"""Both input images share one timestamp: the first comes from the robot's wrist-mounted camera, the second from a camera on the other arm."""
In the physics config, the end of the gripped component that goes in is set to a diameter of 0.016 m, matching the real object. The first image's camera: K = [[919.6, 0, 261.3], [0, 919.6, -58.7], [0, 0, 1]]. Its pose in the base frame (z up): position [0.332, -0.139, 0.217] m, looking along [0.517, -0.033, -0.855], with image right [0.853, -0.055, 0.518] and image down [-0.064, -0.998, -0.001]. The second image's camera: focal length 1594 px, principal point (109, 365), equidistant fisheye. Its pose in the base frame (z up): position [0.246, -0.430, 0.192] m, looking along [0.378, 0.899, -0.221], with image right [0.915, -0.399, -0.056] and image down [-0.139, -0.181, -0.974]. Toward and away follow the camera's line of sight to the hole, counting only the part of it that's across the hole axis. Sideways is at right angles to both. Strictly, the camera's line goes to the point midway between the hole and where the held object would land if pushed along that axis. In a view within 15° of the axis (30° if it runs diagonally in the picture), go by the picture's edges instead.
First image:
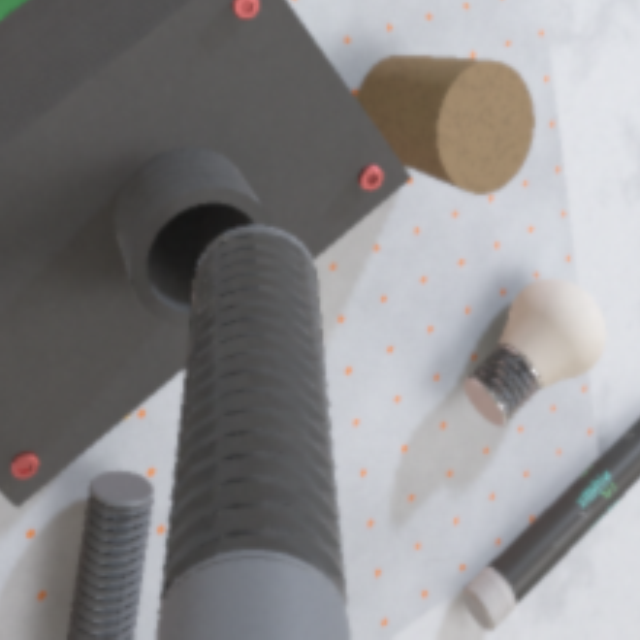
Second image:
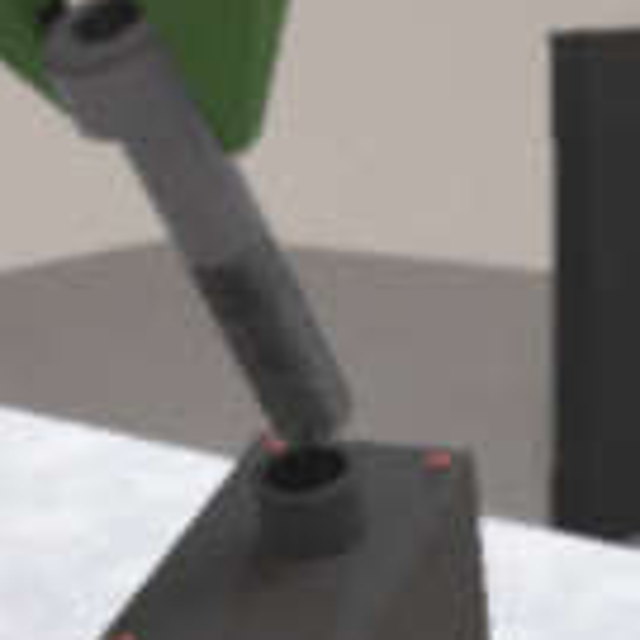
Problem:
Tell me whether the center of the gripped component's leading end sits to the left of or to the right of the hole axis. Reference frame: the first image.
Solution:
right
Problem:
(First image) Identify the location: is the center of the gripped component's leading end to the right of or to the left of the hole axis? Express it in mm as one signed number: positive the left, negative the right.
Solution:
-4.7
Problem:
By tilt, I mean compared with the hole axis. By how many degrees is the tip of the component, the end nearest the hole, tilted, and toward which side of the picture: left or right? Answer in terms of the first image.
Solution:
18° to the right
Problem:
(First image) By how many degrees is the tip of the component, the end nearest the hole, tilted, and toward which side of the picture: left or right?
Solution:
18° to the right
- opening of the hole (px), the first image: (205, 258)
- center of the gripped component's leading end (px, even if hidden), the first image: (256, 276)
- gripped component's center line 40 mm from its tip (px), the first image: (253, 568)
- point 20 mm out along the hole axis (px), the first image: (248, 345)
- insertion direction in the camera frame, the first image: [-0.30, -0.18, 0.94]
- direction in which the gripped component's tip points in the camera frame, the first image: [0.00, -0.28, 0.96]
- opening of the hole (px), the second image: (305, 469)
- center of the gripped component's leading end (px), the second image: (314, 415)
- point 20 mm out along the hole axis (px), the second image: (289, 375)
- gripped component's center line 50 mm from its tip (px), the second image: (210, 214)
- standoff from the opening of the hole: 8.9 mm
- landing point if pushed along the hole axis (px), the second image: (320, 456)
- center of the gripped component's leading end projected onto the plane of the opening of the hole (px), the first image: (237, 242)
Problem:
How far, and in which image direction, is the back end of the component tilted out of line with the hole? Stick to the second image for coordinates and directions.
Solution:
13° to the left
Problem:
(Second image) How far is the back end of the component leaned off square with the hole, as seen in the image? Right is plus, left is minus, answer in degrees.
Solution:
-13°
